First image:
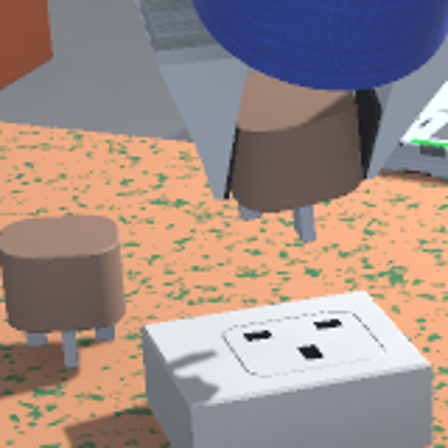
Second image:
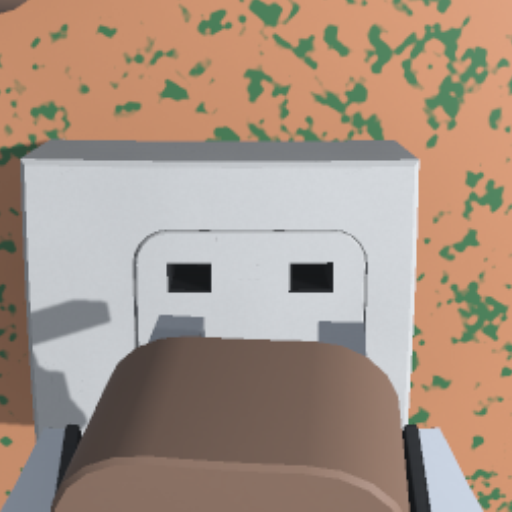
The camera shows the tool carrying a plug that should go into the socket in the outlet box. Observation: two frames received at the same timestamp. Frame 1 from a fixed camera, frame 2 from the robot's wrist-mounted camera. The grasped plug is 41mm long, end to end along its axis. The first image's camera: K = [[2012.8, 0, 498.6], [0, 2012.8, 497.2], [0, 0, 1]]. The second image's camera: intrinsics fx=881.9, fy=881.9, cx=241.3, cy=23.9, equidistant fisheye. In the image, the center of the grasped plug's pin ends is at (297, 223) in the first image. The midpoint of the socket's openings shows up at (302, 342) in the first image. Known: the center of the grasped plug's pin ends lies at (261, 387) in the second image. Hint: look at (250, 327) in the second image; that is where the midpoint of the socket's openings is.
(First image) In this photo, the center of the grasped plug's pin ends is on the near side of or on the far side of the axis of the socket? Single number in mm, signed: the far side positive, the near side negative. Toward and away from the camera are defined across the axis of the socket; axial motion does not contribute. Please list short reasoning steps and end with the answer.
The first image: leading end at (297, 223), socket at (302, 342)
The second image: leading end at (261, 387), socket at (250, 327)
Let g be the gap along the axis, d the offset away from the first image's camera, and s the offset to the right in the first image
s ≈ 0.1 mm
In the first image it looks 34.3 mm out along the axis: 0.91 g + 0.42 d = 34.3
In the second image it looks 8.8 mm out along the axis: 0.34 g - 0.89 d + 0.29 s = 8.8
Solving: g = 35.9 mm, d = 3.9 mm
Answer: 3.9
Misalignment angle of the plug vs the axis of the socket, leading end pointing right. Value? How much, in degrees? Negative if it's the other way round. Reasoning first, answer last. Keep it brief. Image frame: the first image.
Leading end at (297, 223)
30 mm back along its center line: (287, 132)
If it were straight, that would be at (292, 124)
The difference has a component of 5.9 px left
At about 3.57 px/mm, that's 5.9 / 3.57 = 1.7 mm
Its tail end leans asin(1.7 / 30) = 3° that way, so its leading end points right
Answer: 3
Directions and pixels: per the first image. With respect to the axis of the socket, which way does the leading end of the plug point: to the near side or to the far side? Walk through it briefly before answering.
If it were straight, the plug would be seen about 69° from end-on
It's seen about 59° from end-on
Its tail end leans 69 - 59 = 10° to the near side, so its leading end points to the far side
Answer: far side
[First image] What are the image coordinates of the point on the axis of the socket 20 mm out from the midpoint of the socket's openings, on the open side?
(299, 280)
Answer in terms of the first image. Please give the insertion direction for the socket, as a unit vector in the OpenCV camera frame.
[0.00, 0.87, 0.49]
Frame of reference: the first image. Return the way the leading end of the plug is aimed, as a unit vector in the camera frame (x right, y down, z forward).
[0.03, 0.77, 0.64]
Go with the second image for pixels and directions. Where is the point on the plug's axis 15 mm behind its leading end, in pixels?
(251, 448)
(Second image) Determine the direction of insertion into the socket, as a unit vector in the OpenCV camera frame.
[0.00, -0.01, 1.00]
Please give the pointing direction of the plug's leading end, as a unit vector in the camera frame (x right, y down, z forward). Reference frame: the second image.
[0.10, -0.16, 0.98]
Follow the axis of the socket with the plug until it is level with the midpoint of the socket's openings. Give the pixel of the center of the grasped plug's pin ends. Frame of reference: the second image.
(257, 307)
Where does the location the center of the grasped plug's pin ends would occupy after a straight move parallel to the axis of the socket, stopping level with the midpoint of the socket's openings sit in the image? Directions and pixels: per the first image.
(303, 336)
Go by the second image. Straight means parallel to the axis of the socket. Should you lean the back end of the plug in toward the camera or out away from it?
toward
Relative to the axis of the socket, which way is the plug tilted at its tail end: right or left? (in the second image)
left
